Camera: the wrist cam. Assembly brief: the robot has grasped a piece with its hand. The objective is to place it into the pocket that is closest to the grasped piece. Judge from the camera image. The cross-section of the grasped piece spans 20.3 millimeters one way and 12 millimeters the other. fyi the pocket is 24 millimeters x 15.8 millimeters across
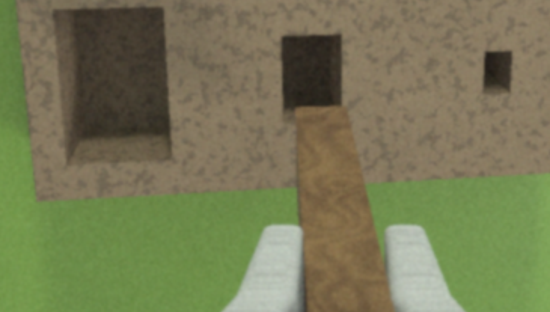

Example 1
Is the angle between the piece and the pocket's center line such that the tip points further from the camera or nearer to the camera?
nearer
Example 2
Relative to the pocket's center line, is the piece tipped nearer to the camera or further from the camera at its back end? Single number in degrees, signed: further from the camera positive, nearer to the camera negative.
3
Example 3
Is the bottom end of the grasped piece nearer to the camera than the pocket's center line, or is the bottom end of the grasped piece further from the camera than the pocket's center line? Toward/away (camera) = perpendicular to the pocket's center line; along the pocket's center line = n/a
further
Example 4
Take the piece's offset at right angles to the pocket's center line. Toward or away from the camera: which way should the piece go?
Toward the camera
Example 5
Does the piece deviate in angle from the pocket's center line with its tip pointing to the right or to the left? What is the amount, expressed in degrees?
right, 4°
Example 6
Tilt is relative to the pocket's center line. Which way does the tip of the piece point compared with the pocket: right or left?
Right
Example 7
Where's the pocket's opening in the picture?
[311, 79]
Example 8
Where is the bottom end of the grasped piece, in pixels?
[320, 145]
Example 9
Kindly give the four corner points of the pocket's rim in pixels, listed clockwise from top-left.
[280, 35], [341, 34], [341, 121], [282, 124]
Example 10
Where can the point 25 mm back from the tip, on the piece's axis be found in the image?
[327, 193]
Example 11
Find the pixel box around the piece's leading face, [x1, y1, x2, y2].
[299, 108, 342, 180]
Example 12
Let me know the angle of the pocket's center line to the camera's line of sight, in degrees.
17°
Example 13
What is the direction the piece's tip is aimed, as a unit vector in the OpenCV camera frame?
[-0.08, -0.29, 0.95]
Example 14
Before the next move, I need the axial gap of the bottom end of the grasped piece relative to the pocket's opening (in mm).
21 mm
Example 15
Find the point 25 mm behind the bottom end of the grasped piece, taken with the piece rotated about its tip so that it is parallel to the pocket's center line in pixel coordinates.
[333, 187]
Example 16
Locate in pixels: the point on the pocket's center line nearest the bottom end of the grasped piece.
[319, 103]
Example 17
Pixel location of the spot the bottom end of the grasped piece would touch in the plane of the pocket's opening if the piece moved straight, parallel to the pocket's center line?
[313, 117]
